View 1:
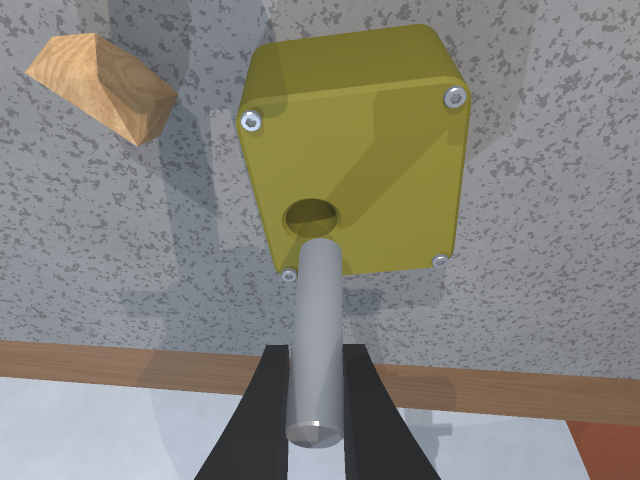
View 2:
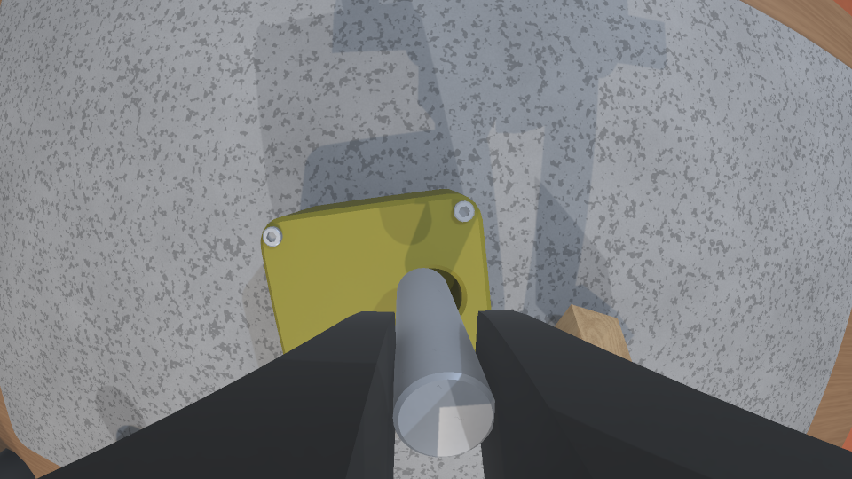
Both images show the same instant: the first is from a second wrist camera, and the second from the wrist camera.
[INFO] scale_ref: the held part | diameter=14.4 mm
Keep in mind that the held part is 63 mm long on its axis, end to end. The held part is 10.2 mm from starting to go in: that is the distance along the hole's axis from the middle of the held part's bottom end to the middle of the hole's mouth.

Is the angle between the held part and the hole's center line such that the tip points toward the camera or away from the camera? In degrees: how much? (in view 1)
0°

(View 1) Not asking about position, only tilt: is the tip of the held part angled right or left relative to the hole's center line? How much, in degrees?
2° right

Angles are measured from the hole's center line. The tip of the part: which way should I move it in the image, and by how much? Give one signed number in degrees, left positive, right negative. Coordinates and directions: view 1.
2°

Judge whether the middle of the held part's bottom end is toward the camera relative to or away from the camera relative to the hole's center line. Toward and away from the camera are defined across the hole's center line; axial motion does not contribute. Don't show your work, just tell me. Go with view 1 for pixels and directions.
away

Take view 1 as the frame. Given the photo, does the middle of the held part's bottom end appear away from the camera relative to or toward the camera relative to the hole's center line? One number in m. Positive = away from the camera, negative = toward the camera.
+0.0049

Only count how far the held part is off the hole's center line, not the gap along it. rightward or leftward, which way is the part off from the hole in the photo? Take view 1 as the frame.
rightward

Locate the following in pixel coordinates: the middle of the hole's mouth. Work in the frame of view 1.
[311, 221]

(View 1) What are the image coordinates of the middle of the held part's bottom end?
[320, 252]

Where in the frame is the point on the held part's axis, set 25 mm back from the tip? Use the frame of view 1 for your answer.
[318, 310]

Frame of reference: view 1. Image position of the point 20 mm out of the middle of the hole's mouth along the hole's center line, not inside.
[311, 262]

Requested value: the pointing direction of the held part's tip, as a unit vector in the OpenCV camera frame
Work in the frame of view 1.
[0.03, -0.68, 0.73]

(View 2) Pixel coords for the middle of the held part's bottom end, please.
[422, 292]

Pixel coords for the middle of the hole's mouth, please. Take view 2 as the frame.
[432, 298]

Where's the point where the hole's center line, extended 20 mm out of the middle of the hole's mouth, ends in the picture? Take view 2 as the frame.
[435, 320]

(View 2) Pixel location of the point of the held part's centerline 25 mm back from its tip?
[428, 323]

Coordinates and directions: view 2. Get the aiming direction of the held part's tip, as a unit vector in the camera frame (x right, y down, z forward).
[-0.04, -0.16, 0.99]

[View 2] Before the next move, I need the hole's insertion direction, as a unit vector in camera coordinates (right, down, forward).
[0.00, -0.16, 0.99]

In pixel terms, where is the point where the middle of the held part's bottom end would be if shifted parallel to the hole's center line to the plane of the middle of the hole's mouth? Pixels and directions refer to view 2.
[422, 283]

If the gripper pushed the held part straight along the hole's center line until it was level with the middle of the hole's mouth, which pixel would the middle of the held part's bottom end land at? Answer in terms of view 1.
[320, 232]
